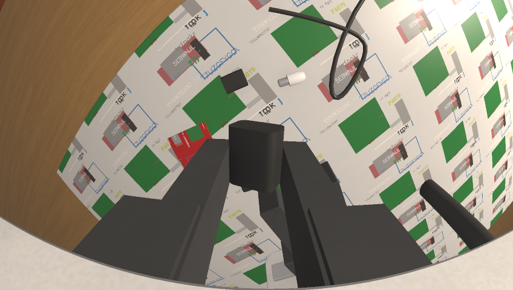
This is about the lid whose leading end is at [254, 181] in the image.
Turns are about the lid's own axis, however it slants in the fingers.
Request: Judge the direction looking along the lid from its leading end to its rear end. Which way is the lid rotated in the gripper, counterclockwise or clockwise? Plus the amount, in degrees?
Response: 24 degrees counterclockwise
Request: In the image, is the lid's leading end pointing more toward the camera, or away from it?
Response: Away
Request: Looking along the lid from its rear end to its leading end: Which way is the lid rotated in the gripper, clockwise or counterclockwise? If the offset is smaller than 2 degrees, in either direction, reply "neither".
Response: Clockwise
